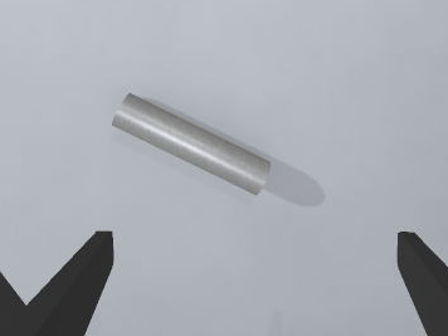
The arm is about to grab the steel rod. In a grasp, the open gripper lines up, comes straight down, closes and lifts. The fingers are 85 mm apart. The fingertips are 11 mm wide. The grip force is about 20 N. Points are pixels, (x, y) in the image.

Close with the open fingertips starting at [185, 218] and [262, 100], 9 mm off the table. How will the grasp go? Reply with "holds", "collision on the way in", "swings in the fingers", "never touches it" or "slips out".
holds
